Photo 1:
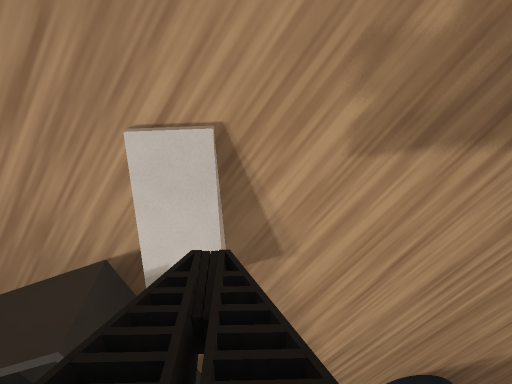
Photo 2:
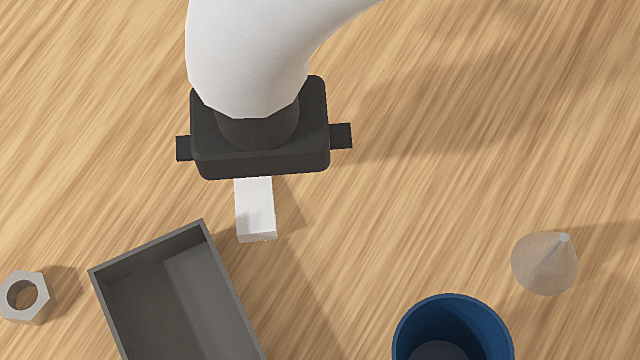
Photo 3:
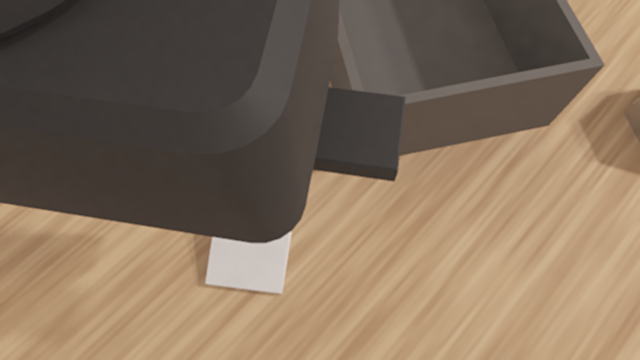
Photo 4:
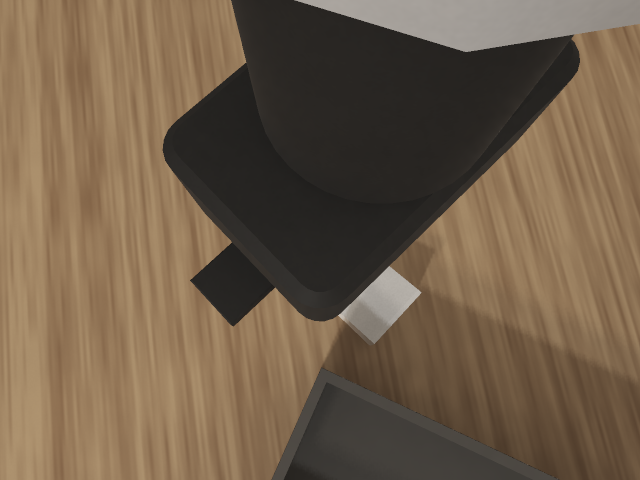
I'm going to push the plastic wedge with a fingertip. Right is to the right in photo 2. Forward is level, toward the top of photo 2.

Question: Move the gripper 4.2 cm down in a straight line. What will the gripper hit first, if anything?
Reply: The plastic wedge
